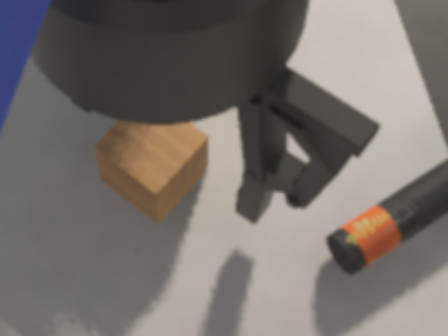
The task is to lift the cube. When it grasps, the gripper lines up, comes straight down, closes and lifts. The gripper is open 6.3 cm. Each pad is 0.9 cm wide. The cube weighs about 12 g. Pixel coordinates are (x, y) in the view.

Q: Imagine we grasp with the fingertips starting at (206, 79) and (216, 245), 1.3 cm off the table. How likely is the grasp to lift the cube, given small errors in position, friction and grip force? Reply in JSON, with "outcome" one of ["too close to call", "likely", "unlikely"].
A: {"outcome": "unlikely"}
